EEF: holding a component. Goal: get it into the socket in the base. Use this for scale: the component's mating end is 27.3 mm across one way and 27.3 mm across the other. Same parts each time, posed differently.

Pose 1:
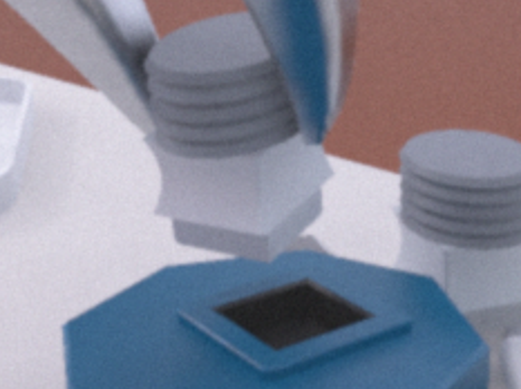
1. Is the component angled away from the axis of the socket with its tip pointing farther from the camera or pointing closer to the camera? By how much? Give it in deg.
Farther, 6 degrees
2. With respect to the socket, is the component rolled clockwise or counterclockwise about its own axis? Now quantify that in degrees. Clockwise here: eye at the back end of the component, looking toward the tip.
Counterclockwise, 27 degrees
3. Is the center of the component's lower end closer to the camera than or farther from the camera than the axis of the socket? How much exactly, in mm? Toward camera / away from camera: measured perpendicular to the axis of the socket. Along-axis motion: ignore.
Farther, 16.1 mm
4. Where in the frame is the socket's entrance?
(292, 312)
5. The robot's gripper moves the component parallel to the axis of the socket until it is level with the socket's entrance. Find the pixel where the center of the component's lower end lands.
(253, 286)
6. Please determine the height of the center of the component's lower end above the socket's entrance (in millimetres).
15.7 mm

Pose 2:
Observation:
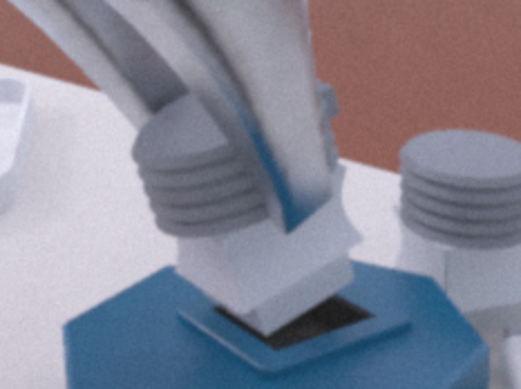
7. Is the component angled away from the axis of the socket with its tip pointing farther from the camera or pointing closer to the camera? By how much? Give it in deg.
Farther, 8 degrees
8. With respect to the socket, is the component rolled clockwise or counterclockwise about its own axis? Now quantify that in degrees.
0 degrees
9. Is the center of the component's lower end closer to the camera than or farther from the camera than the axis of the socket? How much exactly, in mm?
Farther, 2.5 mm
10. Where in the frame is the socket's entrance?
(292, 312)
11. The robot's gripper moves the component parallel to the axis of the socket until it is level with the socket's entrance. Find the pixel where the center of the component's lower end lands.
(280, 308)
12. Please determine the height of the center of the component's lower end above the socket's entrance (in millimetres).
5.0 mm

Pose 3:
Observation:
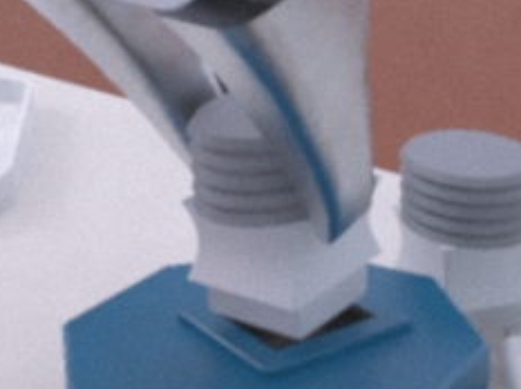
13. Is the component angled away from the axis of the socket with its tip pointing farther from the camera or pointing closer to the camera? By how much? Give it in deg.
Farther, 2 degrees
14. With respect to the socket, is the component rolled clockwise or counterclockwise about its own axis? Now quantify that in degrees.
Counterclockwise, 19 degrees
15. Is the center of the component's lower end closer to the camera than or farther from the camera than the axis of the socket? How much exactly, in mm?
Closer, 2.0 mm
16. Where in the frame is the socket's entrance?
(292, 312)
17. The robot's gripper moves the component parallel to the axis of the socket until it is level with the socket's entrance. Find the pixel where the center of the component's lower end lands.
(289, 315)
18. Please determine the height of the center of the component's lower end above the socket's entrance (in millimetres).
3.3 mm

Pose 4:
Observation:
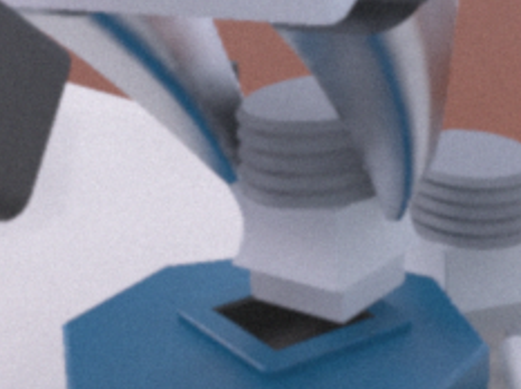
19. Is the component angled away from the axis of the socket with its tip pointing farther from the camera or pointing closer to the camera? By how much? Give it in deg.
0 degrees
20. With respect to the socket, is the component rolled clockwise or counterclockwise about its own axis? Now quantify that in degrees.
Counterclockwise, 19 degrees
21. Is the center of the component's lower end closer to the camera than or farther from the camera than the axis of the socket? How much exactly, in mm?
Farther, 5.4 mm
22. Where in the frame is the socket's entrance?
(292, 312)
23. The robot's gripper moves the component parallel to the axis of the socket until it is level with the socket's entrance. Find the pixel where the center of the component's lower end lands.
(329, 301)
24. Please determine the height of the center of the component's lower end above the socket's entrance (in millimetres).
2.9 mm

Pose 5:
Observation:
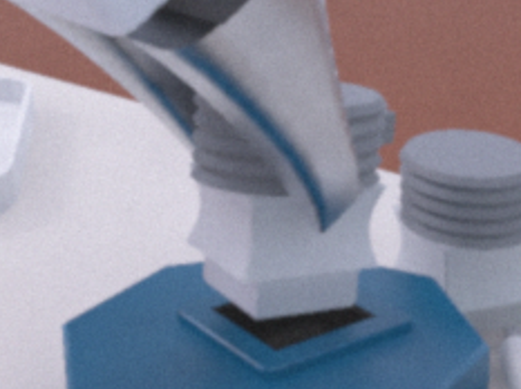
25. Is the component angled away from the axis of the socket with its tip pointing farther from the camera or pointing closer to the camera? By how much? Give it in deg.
Closer, 4 degrees
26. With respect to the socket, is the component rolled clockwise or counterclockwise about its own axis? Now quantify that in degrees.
Clockwise, 5 degrees
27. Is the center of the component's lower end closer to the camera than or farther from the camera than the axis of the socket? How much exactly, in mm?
Farther, 0.6 mm
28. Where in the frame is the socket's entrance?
(292, 312)
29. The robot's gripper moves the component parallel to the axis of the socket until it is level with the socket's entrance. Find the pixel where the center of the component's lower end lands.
(278, 311)
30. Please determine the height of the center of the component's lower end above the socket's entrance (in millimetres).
4.8 mm

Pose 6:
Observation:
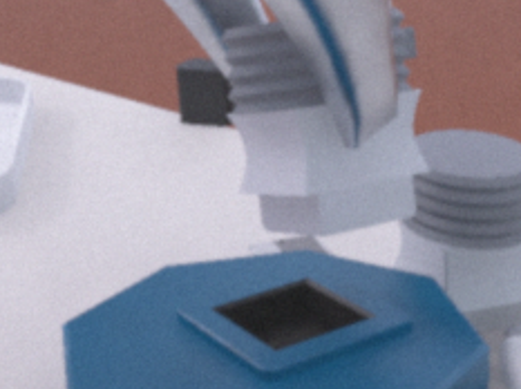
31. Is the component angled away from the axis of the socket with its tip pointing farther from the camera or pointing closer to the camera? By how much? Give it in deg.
Closer, 14 degrees
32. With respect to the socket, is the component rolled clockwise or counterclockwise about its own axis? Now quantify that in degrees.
Clockwise, 1 degree
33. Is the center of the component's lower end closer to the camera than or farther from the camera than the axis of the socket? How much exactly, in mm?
Farther, 9.6 mm
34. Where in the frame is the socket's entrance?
(292, 312)
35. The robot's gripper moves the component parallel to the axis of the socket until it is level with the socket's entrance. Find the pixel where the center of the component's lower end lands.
(340, 294)
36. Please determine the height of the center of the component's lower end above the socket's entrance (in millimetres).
18.9 mm
